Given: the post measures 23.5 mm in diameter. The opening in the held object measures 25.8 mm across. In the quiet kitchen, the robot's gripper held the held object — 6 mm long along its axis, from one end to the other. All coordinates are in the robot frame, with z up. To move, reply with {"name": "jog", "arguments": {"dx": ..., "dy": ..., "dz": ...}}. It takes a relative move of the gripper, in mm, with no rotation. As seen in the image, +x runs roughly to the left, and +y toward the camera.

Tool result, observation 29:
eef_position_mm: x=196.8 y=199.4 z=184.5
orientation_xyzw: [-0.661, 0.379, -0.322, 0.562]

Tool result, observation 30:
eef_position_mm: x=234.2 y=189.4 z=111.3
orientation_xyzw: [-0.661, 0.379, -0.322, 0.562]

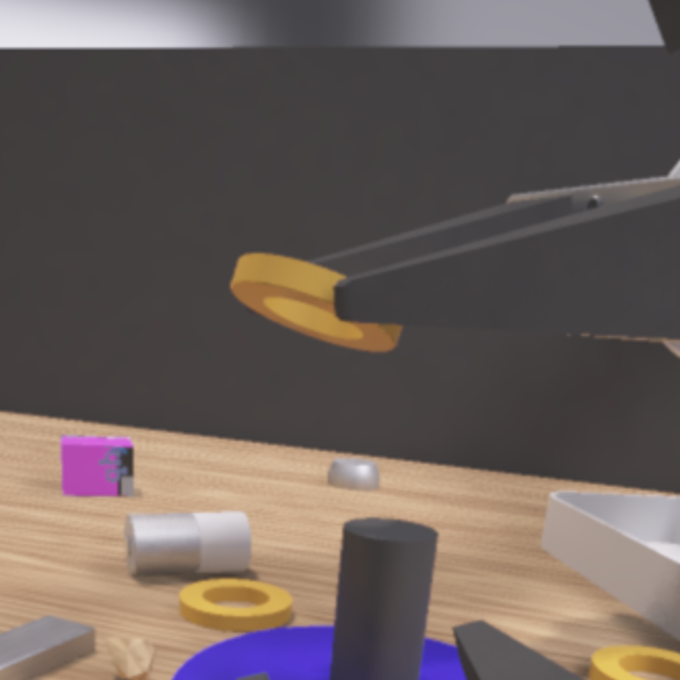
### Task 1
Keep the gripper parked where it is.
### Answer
{"name": "jog", "arguments": {"dx": 0.0, "dy": 0.0, "dz": 0.0}}
